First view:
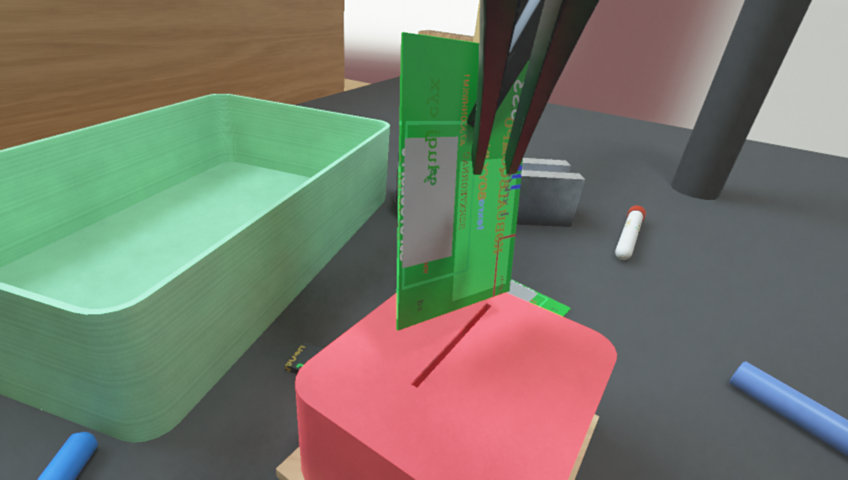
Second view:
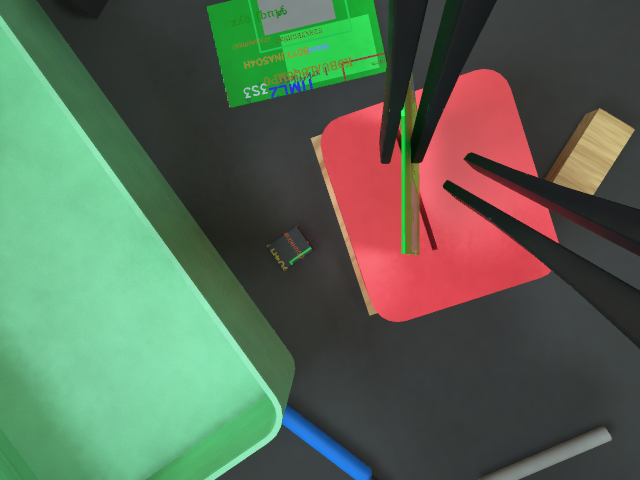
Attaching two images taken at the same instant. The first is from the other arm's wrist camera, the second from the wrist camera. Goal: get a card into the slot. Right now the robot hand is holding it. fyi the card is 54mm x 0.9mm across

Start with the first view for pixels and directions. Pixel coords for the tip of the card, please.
(458, 309)
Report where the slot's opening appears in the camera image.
(456, 339)
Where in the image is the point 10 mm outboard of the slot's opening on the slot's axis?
(460, 318)
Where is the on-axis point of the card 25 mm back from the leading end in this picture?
(462, 241)
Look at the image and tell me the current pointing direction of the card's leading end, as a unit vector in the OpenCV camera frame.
[-0.03, 0.95, 0.31]
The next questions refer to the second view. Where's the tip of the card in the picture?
(418, 187)
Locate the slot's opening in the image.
(416, 188)
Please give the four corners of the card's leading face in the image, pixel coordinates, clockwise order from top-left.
(416, 125), (419, 124), (419, 251), (417, 251)
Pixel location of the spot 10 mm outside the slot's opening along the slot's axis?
(420, 187)
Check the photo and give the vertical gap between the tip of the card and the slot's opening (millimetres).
13.4
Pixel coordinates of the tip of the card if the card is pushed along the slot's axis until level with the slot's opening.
(412, 189)
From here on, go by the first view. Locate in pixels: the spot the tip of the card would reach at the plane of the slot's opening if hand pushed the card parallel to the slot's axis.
(453, 337)
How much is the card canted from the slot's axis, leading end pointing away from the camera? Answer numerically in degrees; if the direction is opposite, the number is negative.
-12
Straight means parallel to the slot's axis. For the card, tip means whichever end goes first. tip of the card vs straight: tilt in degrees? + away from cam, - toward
-12°
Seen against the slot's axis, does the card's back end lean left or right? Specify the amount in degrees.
6° left
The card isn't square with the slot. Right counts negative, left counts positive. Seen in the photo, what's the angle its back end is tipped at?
6°
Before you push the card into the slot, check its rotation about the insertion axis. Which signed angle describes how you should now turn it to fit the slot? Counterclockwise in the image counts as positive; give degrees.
+18°
